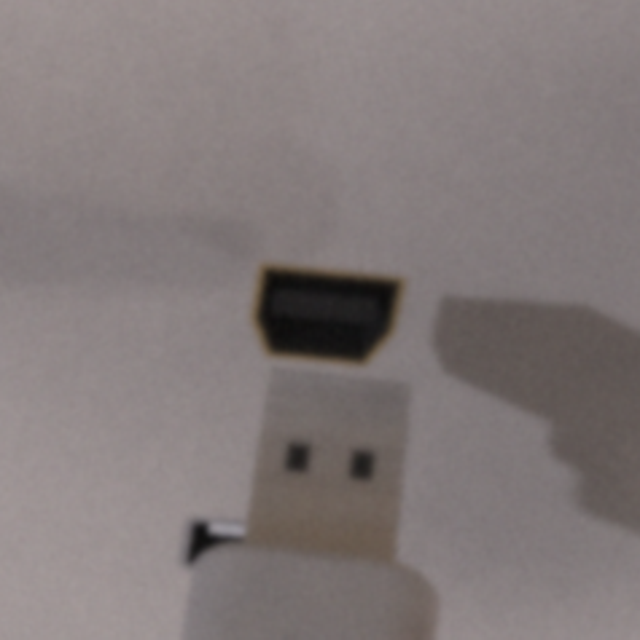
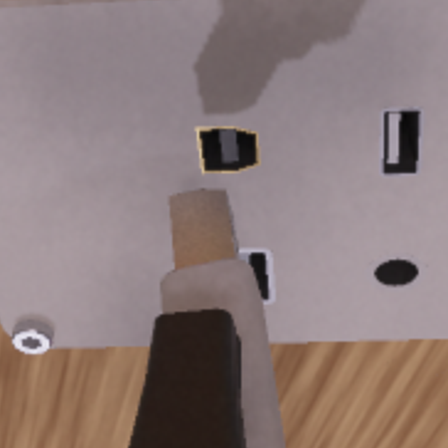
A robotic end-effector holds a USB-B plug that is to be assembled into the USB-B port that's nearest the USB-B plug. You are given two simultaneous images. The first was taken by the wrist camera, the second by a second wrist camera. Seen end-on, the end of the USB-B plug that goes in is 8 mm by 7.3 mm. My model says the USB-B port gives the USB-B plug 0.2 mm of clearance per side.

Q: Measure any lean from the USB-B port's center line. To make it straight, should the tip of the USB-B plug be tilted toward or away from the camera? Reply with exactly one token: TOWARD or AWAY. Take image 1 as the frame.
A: AWAY
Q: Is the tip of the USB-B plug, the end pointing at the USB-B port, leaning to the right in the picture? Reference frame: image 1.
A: Yes
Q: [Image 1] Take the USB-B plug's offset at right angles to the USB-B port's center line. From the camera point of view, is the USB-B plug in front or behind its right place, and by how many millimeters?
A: In front, 3.3 mm
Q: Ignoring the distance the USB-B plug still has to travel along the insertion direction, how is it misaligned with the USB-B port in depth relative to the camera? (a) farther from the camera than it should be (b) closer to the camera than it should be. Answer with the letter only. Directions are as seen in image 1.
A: b
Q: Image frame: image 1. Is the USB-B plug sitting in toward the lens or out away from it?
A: in
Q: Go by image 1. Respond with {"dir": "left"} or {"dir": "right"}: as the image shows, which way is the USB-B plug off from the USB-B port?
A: {"dir": "right"}
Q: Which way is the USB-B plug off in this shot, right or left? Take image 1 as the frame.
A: It's off to the right.
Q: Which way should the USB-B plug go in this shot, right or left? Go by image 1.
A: It should go left.
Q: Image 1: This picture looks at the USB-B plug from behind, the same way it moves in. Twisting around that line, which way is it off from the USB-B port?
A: Counterclockwise.
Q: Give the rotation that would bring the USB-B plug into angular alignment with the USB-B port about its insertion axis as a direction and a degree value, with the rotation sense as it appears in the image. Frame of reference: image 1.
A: clockwise 6.1 deg
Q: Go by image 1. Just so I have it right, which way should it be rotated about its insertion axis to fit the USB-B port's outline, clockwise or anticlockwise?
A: Clockwise
